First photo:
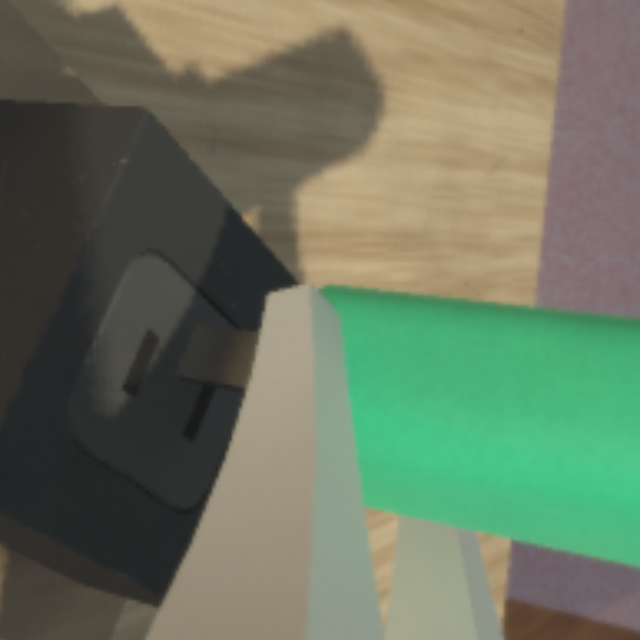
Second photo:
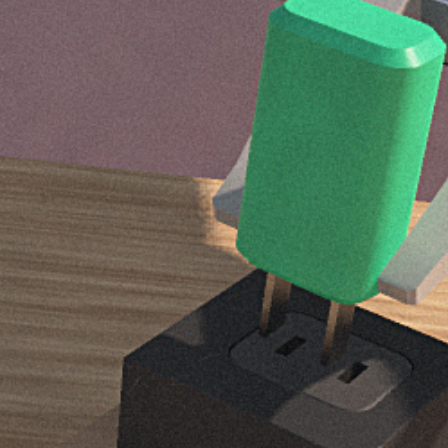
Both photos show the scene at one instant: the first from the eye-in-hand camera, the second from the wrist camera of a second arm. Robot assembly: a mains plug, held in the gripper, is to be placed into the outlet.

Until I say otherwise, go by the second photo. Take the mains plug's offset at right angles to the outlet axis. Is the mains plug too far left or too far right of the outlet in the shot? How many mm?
Left, 3.8 mm
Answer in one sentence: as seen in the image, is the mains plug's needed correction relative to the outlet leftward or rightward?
Its needed correction is rightward.
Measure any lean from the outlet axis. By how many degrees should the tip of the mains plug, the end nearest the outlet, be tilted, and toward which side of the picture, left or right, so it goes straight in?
2° to the right
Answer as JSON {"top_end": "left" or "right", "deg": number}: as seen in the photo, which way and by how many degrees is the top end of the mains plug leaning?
{"top_end": "right", "deg": 2}
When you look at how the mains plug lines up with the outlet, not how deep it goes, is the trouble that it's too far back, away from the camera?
No
